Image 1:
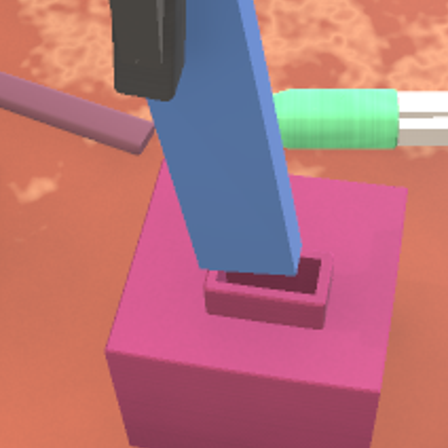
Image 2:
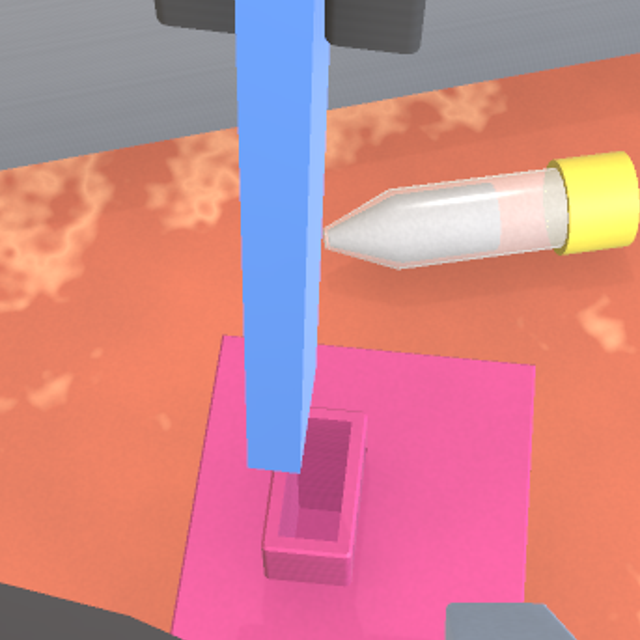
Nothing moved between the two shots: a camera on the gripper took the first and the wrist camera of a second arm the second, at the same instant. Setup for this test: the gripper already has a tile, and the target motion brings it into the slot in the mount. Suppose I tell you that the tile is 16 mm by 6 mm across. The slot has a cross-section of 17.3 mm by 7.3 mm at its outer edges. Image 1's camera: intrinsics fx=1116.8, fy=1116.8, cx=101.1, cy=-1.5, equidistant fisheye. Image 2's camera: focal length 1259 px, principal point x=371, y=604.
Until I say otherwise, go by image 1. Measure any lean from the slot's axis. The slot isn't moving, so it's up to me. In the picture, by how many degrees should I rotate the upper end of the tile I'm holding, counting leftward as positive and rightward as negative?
-7°

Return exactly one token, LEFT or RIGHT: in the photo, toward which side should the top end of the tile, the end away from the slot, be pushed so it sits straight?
RIGHT

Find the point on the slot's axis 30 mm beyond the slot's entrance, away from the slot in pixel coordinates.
x=266, y=164

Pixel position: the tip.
x=251, y=258

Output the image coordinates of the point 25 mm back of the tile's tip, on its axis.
x=226, y=159

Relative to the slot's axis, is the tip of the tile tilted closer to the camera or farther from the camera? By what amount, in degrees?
3° closer

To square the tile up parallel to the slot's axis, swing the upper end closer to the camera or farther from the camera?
closer

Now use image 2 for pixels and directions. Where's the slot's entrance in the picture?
x=315, y=477

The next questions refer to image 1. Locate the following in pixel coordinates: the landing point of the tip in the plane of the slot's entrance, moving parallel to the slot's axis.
x=252, y=288

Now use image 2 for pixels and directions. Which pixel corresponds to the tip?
x=282, y=418

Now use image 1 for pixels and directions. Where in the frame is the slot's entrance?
x=269, y=270

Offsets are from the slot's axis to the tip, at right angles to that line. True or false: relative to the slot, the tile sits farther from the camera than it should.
False

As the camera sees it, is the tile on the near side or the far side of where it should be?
the near side

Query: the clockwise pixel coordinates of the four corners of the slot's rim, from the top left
x=224, y=246, x=321, y=259, x=315, y=295, x=215, y=281

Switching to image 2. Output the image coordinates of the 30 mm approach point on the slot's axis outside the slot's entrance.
x=312, y=331

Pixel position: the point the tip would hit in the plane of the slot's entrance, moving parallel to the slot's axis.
x=285, y=459

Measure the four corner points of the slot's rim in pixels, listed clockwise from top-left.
x=294, y=416, x=351, y=421, x=337, y=542, x=277, y=536

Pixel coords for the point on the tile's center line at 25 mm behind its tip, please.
x=284, y=259

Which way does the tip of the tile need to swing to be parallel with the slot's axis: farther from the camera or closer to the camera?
farther

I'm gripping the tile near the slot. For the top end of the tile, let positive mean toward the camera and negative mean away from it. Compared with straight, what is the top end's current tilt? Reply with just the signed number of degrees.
-7
